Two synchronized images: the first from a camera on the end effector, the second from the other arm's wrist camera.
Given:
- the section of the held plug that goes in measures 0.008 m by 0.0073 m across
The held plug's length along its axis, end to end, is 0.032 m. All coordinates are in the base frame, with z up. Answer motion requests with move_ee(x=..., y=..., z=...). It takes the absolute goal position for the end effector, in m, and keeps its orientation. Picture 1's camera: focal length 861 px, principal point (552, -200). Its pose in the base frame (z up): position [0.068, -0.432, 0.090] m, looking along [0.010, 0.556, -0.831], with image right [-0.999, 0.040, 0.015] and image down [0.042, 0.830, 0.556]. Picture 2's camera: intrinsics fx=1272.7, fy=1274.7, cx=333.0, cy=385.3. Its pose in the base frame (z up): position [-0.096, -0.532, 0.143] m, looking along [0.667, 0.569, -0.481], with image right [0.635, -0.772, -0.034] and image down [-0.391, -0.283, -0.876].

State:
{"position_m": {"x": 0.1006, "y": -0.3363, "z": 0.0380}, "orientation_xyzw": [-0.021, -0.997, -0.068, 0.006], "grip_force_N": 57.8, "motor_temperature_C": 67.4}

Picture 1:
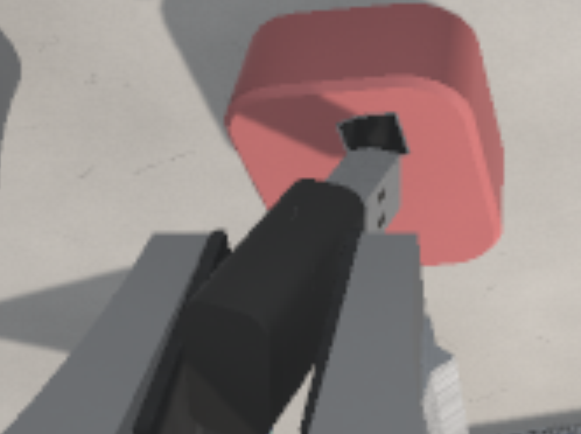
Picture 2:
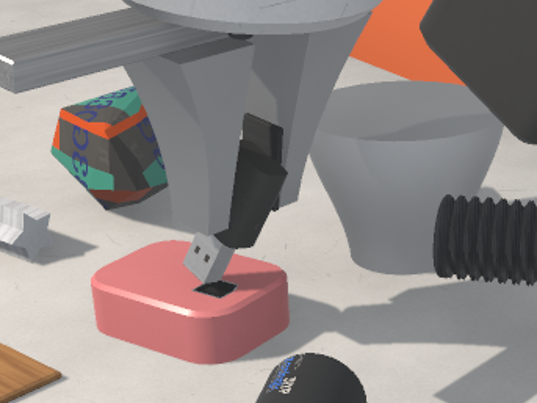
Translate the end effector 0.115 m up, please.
move_ee(x=0.1006, y=-0.3363, z=0.1530)
